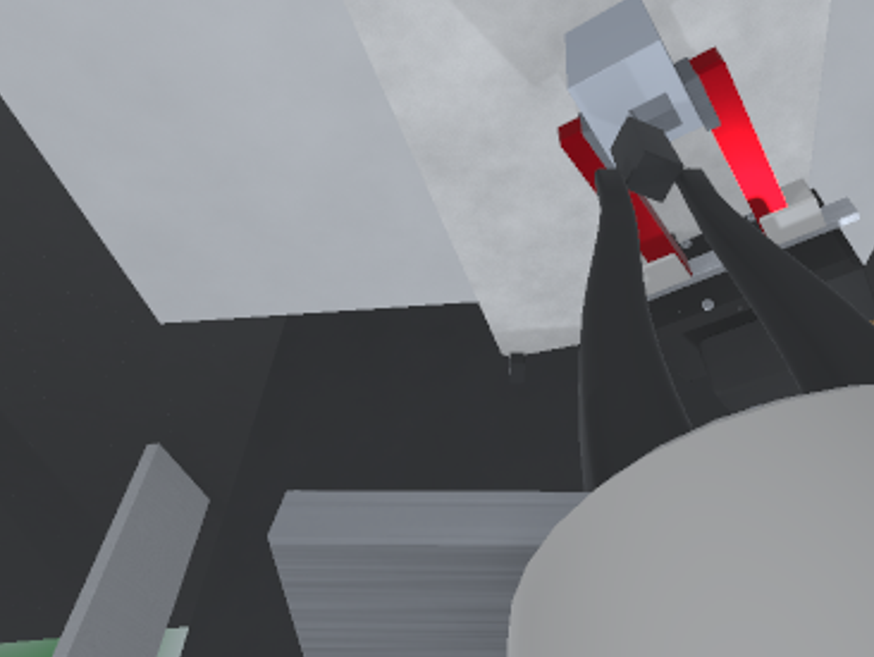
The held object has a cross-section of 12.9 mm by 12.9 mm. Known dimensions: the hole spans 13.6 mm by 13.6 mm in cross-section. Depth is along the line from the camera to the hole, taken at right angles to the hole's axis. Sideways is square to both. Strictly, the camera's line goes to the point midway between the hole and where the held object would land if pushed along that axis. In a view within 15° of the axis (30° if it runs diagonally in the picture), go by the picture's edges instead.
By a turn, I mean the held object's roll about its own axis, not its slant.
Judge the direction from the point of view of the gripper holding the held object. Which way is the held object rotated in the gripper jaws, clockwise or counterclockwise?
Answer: Clockwise
